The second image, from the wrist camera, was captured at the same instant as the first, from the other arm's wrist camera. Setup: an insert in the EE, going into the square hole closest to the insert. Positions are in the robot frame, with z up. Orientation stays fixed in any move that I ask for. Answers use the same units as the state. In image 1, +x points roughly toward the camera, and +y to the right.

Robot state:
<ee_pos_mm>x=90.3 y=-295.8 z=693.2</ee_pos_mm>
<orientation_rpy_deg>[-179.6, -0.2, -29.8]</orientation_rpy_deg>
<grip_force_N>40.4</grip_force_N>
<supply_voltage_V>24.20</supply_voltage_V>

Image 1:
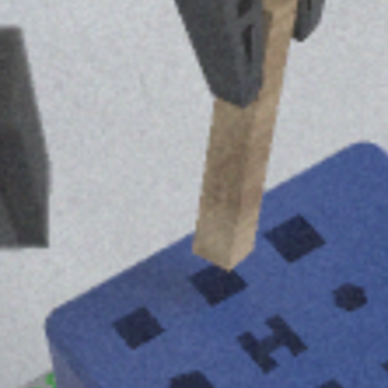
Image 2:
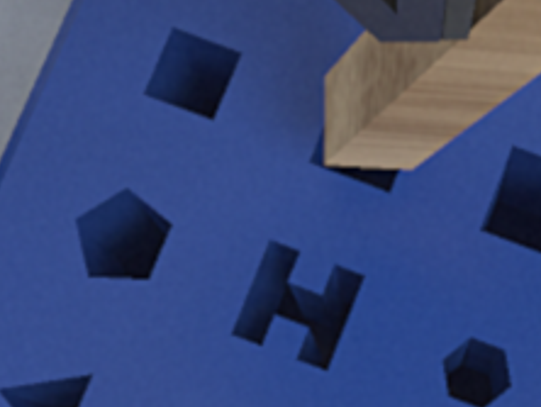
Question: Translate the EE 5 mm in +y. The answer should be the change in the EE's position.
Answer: x=0.0 y=5.0 z=0.0
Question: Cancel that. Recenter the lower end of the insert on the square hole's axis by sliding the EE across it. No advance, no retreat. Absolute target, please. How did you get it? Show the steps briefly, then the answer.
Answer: Now at x=90.3 y=-295.8 z=693.2
Move by x=-0.1 y=-1.3 z=0.0
x: 90.3 - 0.1 = 90.2
y: -295.8 - 1.3 = -297.1
z: 693.2 + 0.0 = 693.2
Answer: x=90.2 y=-297.1 z=693.2
